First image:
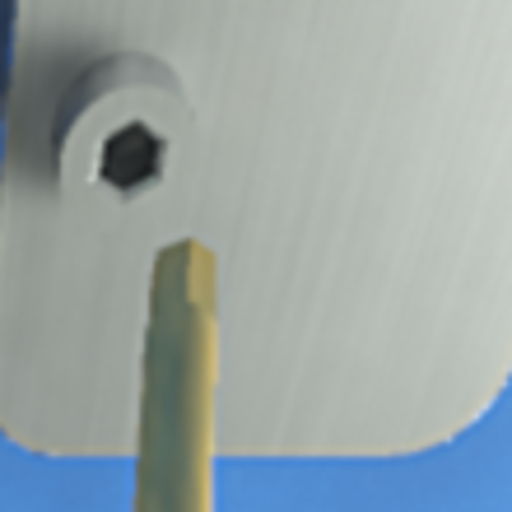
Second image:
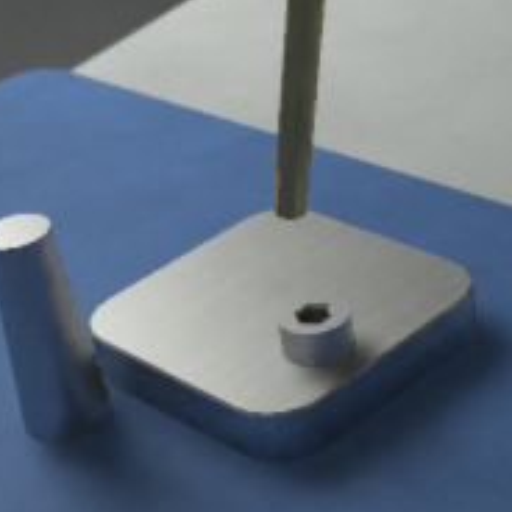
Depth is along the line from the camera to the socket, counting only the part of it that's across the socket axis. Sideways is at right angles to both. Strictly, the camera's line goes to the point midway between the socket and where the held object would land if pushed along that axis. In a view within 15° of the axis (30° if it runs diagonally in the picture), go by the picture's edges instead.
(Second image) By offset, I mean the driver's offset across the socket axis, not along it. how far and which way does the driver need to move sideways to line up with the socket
1.8 mm right

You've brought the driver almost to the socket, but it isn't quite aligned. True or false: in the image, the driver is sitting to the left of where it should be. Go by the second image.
True

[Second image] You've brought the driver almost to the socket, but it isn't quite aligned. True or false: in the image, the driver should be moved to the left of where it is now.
False

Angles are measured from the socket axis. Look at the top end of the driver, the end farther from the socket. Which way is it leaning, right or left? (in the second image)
Right

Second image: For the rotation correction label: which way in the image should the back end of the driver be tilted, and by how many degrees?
Left, 12.1°

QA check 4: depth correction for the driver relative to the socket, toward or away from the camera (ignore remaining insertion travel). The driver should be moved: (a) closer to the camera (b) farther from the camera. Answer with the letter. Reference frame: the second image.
a
